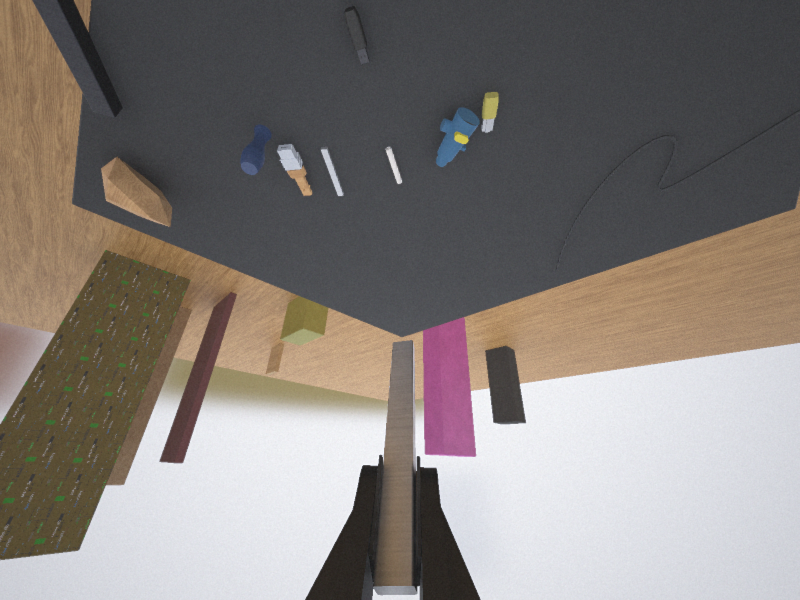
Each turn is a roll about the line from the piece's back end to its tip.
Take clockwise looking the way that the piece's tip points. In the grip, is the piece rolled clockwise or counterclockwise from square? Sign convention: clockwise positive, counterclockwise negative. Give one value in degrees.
-10
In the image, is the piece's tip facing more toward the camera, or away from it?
Away
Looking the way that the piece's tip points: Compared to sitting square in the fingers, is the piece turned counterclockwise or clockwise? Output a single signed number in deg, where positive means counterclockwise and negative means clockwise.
10
